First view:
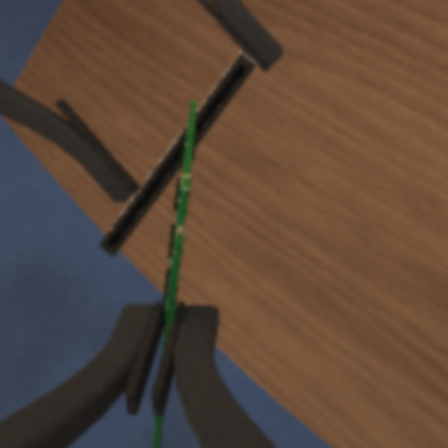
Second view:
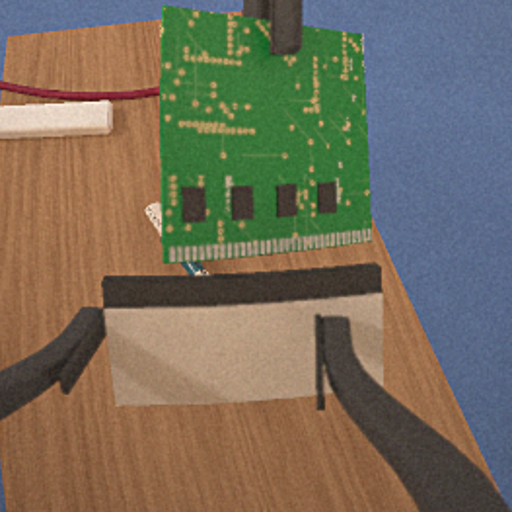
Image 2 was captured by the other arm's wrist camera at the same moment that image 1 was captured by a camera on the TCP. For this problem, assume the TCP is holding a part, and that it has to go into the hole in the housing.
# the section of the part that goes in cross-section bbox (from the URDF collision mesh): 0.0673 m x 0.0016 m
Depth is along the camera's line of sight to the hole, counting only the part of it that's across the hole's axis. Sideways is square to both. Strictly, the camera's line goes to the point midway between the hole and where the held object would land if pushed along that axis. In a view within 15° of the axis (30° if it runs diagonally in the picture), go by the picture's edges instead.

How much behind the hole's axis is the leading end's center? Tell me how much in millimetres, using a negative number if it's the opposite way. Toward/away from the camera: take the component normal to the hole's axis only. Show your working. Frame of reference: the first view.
The first view: leading end at (179, 212), hole at (173, 161)
The second view: leading end at (278, 253), hole at (242, 275)
Let g be the gap along the axis, d the offset away from the first view's camera, and s the offset to the right in the first view
s ≈ 8.0 mm
In the first view it looks 11.8 mm out along the axis: 0.29 g + 0.96 d - 0.06 s = 11.8
In the second view it looks 5.7 mm out along the axis: 0.96 g + 0.06 d + 0.28 s = 5.7
Solving: g = 2.9 mm, d = 11.9 mm
Answer: 11.9

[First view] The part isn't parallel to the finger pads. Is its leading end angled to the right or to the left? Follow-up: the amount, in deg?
Left, 5°

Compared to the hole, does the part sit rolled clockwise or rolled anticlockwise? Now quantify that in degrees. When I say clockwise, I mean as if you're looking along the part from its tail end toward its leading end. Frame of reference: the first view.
Anticlockwise, 28°

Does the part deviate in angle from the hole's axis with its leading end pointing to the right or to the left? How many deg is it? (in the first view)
Left, 7°

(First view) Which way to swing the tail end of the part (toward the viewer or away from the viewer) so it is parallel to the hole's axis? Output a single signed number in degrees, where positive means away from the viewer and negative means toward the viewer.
-2

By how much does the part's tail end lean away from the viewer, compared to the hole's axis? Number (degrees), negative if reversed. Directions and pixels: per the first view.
2

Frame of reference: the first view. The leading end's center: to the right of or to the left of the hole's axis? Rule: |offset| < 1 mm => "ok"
Right

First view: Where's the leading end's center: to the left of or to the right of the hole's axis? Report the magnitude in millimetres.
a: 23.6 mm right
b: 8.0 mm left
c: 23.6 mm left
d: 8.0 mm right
d

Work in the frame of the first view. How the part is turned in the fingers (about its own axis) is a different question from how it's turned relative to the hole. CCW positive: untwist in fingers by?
+11°

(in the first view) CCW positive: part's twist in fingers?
-11°
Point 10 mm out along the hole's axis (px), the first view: (168, 170)
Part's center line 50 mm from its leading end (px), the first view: (171, 301)
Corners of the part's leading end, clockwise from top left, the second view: (167, 263), (365, 241), (369, 242), (170, 263)
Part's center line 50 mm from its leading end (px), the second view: (273, 71)
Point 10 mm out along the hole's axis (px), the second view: (240, 238)
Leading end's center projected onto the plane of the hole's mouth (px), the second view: (279, 263)
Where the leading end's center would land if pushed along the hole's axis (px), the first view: (180, 209)

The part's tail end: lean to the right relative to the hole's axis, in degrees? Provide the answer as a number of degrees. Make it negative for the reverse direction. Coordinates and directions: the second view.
1

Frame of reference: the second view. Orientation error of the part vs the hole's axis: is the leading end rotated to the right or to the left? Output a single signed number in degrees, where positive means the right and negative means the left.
-1
